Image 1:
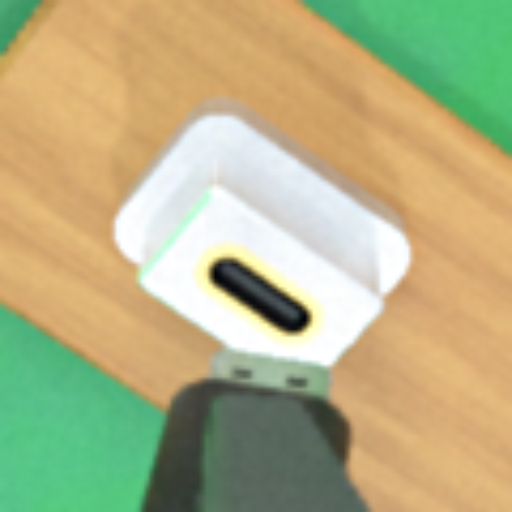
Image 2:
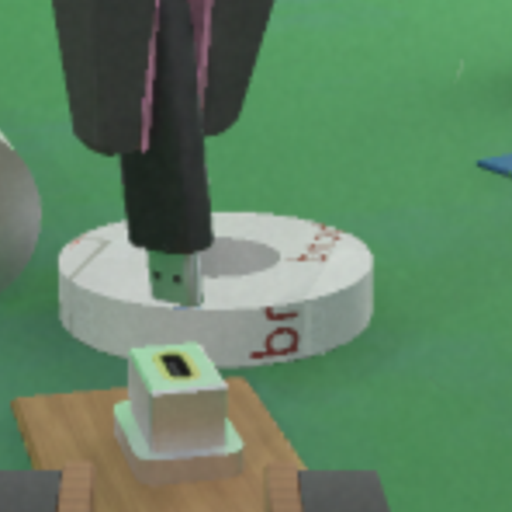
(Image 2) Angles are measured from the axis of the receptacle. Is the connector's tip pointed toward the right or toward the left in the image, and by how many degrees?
Toward the right, 5°
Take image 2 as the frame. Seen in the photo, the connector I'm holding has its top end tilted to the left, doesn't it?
Yes
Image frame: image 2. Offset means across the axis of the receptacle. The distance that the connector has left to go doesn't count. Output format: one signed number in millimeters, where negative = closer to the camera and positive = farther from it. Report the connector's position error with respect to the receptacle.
-1.2
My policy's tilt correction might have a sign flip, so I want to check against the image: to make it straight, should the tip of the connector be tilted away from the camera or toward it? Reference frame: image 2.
The tip should be tilted away from the camera.
